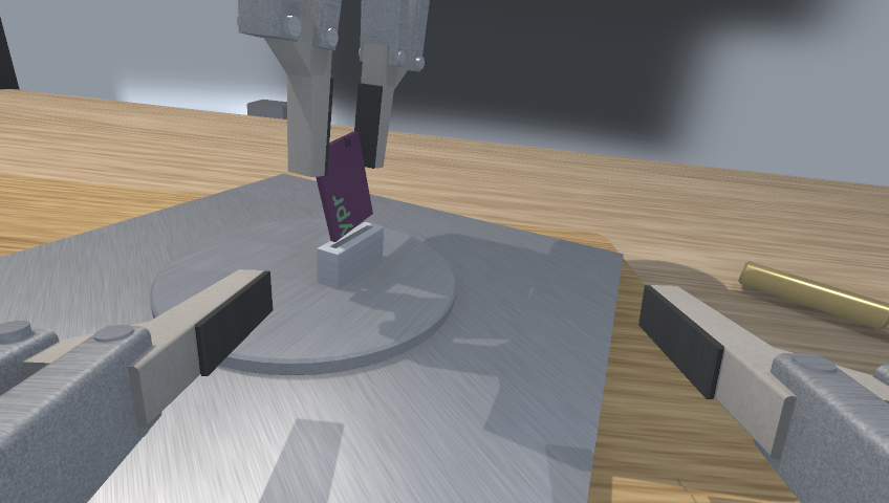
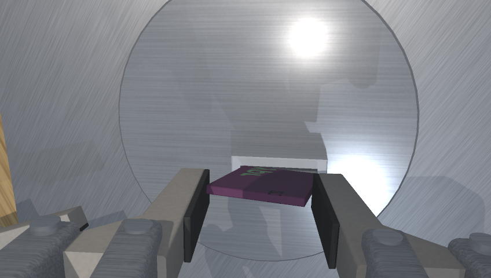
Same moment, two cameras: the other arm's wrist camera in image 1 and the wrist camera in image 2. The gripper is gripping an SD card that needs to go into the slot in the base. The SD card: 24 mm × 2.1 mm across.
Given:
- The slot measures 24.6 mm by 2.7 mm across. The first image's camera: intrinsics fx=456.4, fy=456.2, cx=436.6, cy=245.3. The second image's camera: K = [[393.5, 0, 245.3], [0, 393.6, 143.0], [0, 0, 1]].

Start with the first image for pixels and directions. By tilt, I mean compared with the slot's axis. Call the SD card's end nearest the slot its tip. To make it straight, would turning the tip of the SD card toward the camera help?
Yes
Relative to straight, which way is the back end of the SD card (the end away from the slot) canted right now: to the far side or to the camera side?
Camera side
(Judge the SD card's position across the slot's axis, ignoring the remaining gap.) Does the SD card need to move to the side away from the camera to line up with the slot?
No
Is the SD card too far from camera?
Yes
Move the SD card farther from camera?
No
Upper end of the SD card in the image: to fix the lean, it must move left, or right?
right
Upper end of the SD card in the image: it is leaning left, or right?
left
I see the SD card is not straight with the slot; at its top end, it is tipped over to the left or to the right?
It is tipped to the left.
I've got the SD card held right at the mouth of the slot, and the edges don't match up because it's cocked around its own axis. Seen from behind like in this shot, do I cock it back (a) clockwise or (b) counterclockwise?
b
